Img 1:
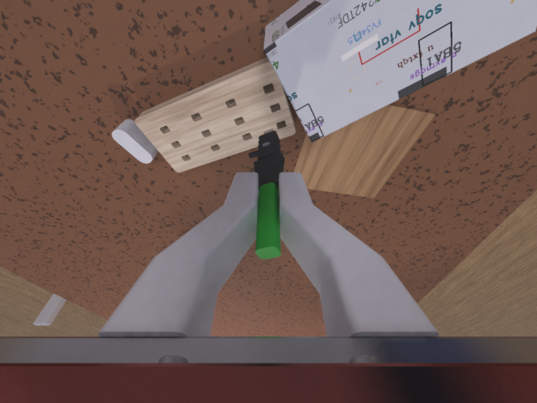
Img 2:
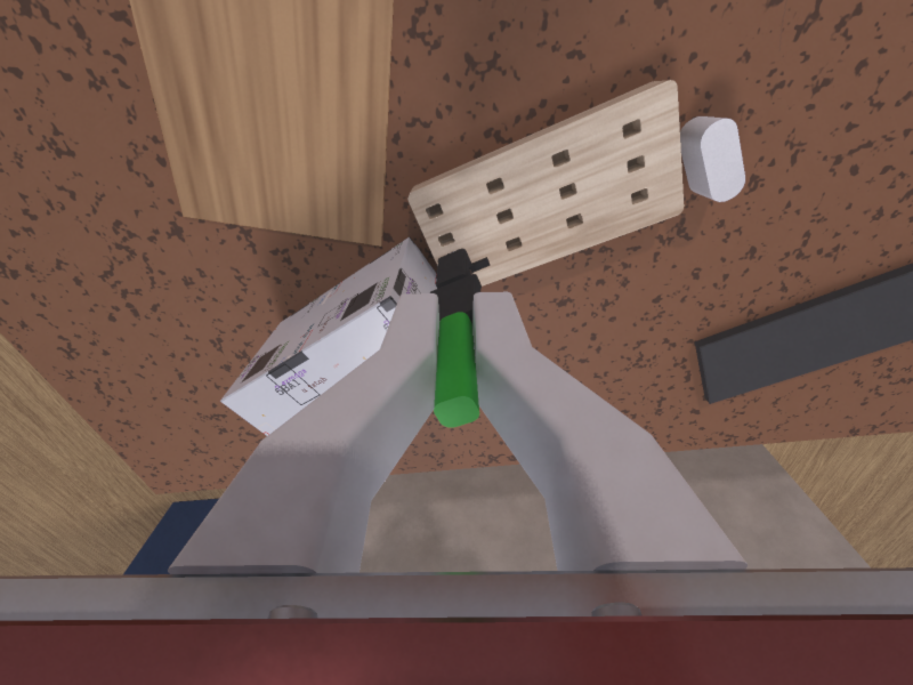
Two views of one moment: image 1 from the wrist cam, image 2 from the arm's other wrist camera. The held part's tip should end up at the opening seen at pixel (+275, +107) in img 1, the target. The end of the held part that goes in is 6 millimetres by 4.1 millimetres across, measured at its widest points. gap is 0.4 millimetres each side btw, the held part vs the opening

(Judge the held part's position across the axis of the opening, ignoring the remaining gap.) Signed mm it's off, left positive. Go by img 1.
4.3 mm

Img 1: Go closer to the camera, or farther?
Closer.

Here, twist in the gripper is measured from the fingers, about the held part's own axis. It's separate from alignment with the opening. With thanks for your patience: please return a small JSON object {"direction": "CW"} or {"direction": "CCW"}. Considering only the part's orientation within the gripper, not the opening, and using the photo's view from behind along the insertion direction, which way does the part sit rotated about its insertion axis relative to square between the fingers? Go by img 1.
{"direction": "CCW"}
